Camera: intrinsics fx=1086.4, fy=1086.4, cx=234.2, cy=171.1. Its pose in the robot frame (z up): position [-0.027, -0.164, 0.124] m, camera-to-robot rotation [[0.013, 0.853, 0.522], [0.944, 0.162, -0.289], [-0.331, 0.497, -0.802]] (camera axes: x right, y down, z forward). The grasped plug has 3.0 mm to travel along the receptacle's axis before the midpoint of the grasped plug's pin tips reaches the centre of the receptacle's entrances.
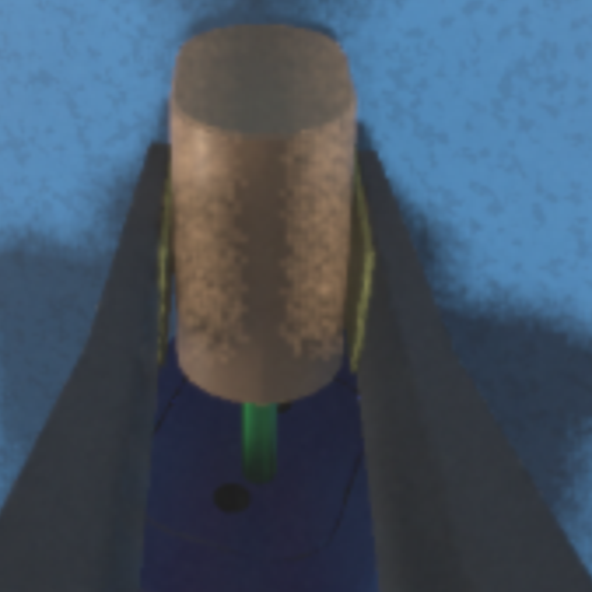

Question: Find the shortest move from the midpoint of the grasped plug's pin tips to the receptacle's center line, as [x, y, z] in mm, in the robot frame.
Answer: [0.0, 0.0, 1.1]
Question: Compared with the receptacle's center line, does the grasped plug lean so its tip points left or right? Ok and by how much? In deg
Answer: 2° right
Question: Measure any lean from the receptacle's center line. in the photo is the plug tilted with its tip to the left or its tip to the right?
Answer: right
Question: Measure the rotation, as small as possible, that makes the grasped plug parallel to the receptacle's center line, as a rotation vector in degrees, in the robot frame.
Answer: [0, 4, -3]
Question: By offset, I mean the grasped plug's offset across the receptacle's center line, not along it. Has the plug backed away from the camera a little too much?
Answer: Yes
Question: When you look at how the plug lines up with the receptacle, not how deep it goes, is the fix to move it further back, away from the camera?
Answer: No
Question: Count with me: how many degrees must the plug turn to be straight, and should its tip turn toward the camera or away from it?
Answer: 5 degrees, away from the camera.
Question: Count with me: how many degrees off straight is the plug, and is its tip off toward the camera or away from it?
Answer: 5 degrees, toward the camera.
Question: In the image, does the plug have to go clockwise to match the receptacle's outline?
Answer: Yes.
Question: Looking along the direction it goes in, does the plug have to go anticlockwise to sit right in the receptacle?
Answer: No
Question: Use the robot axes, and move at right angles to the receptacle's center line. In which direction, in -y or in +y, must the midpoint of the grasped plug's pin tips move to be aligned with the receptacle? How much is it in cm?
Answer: 0.0 cm
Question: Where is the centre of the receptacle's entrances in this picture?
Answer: [254, 447]
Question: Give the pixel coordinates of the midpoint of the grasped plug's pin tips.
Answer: [258, 425]
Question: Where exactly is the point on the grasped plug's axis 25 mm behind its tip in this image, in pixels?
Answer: [259, 272]
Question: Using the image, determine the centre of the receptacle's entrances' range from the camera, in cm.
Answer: 15.4 cm
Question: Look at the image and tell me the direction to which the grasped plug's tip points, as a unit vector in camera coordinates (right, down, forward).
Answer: [0.00, 0.88, 0.47]
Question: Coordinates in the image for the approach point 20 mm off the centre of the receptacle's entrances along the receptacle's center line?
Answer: [261, 336]
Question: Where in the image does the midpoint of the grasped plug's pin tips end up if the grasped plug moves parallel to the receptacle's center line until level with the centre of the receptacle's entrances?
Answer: [257, 441]
